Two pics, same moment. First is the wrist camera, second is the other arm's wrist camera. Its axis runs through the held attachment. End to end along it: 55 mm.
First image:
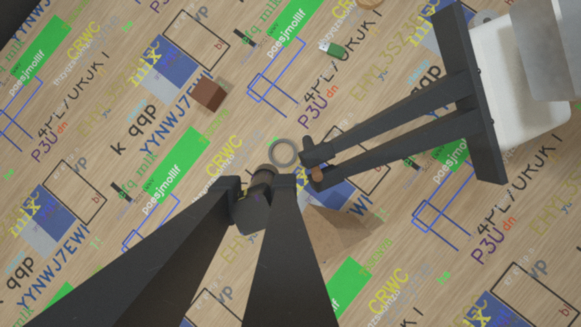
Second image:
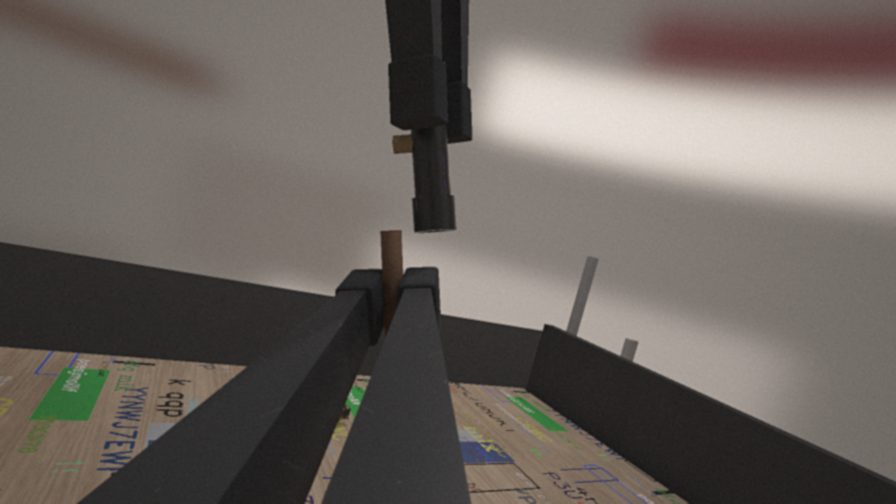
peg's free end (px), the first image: [317, 176]
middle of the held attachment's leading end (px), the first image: [266, 175]
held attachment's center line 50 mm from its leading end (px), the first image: [254, 210]
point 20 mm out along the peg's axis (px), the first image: [320, 186]
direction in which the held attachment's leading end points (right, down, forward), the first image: [0.02, -0.25, 0.97]
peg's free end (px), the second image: [390, 230]
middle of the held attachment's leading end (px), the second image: [435, 231]
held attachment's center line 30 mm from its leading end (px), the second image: [429, 144]
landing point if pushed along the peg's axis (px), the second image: [435, 232]
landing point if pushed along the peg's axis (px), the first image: [266, 175]
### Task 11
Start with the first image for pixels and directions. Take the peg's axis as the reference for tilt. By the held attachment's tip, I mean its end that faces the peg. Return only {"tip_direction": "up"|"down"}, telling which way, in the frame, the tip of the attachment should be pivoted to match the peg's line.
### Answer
{"tip_direction": "down"}
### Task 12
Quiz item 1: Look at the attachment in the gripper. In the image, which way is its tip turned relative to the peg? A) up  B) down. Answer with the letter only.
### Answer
A
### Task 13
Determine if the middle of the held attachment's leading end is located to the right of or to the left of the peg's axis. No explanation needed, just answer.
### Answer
left
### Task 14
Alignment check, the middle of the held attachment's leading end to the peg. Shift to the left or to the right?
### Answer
right
